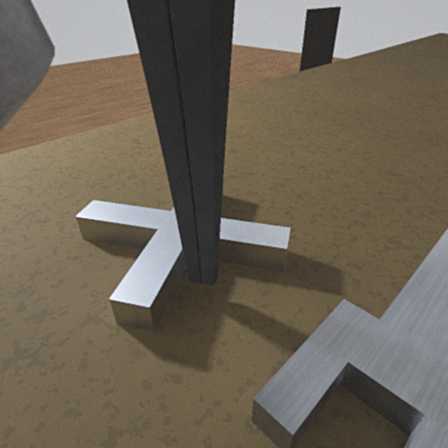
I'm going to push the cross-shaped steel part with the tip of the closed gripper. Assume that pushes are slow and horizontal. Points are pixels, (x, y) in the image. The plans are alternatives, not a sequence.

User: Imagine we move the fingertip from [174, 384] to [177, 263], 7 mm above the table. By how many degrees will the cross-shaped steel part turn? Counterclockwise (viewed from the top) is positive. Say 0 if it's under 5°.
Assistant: -9

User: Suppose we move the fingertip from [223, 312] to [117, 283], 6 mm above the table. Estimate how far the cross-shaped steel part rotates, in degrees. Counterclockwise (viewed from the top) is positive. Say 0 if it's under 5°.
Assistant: -24

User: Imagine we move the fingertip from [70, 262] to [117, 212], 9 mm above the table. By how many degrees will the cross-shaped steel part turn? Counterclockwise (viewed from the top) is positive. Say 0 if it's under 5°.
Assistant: -15

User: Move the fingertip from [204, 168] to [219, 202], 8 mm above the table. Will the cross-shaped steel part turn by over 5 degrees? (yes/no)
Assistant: yes

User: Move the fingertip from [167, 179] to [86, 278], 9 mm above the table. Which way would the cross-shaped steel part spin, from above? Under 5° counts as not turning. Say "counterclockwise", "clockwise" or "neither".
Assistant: counterclockwise

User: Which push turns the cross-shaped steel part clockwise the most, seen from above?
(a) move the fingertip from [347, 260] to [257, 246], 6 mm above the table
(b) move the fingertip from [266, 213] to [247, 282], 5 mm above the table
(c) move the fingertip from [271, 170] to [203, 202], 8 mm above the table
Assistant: (b)

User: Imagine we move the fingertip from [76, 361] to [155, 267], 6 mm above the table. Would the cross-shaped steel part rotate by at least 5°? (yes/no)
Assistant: no

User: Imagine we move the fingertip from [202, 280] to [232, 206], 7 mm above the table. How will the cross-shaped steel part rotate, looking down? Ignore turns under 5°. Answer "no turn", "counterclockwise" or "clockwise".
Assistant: counterclockwise

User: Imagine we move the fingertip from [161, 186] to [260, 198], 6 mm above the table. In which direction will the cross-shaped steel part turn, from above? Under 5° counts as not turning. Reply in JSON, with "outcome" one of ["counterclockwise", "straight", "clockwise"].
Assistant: {"outcome": "clockwise"}

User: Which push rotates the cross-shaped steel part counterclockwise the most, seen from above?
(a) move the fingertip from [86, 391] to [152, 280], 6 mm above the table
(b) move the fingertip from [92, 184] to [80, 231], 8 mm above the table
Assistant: (b)
